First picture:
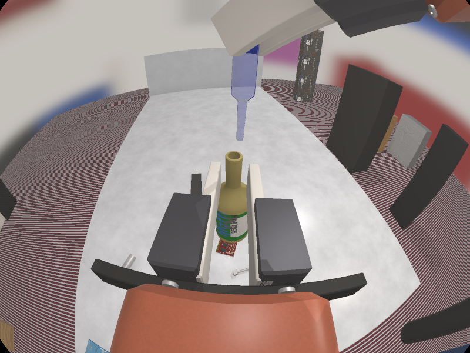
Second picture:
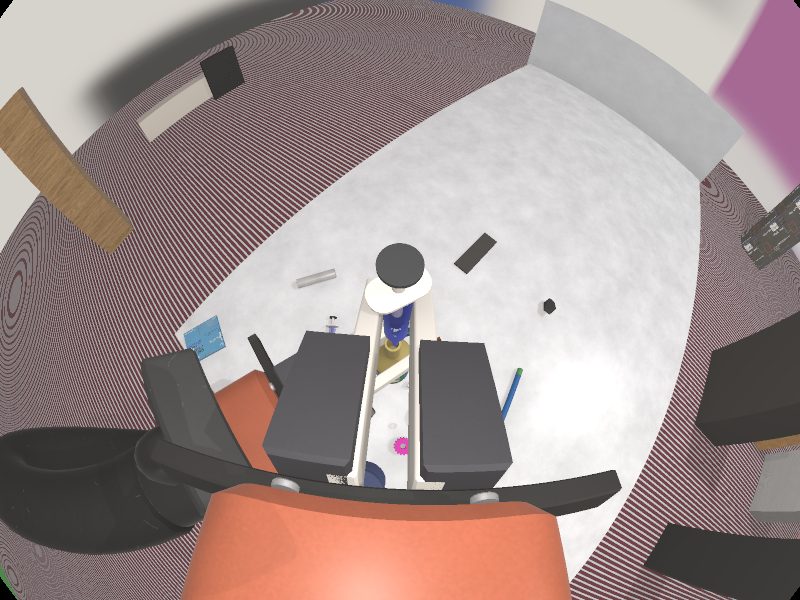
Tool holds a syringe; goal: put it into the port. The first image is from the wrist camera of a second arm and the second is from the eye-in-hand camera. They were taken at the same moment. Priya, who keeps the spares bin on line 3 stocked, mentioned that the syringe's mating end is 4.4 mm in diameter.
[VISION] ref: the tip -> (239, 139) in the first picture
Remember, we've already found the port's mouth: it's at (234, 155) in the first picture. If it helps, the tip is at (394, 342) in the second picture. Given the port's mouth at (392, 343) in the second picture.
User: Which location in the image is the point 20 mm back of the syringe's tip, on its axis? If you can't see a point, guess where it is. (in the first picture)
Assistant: (242, 102)
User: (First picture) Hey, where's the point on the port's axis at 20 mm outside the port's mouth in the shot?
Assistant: (235, 122)
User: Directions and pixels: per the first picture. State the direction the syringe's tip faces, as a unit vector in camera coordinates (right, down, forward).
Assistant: [-0.05, 0.73, 0.68]
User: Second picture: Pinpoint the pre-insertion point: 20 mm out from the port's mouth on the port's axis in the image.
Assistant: (393, 333)
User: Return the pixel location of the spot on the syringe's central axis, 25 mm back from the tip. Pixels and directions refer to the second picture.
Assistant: (395, 329)
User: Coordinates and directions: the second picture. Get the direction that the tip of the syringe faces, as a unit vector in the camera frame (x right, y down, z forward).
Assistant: [-0.04, 0.37, 0.93]
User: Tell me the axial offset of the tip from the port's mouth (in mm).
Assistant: 10.9
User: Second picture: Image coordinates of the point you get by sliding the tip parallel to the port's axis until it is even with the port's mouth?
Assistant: (394, 347)
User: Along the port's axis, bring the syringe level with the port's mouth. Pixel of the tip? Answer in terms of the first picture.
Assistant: (238, 156)
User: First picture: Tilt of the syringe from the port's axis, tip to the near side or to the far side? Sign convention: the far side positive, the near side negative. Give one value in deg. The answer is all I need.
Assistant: +1
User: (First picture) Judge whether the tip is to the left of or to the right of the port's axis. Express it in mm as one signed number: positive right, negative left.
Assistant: +2.7
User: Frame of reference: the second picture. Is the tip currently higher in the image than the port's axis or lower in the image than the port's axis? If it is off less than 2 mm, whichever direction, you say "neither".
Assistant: Lower
